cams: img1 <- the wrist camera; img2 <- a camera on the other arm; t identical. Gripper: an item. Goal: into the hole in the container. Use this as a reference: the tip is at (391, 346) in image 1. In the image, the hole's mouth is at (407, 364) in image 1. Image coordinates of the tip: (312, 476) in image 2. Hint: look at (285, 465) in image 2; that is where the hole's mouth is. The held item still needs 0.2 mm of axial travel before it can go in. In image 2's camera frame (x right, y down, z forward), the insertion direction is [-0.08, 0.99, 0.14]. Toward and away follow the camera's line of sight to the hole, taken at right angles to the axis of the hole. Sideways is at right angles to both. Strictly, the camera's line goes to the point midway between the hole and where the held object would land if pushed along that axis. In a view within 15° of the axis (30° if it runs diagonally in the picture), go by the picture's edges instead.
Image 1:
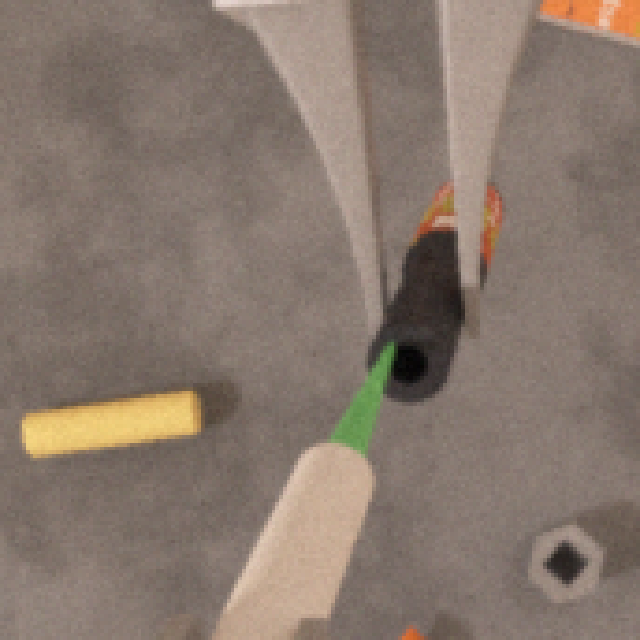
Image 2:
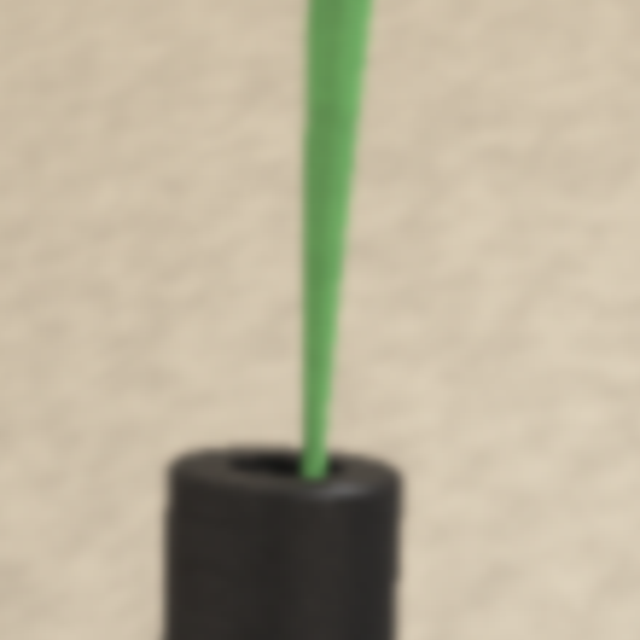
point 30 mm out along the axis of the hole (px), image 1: (382, 430)
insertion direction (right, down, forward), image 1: [0.04, -0.31, 0.95]
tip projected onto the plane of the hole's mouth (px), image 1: (391, 346)
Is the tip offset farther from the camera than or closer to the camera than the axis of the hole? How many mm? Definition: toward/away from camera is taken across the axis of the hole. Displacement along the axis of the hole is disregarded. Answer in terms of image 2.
3.8 mm closer
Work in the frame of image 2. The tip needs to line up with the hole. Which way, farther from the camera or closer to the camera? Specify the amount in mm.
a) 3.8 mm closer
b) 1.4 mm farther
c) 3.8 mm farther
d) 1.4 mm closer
c
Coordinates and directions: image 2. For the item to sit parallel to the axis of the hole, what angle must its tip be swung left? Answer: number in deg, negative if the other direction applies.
0.1
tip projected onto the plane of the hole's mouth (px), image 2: (312, 479)
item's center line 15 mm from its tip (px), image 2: (326, 203)
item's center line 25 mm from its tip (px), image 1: (368, 398)
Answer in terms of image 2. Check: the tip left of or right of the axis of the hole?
right
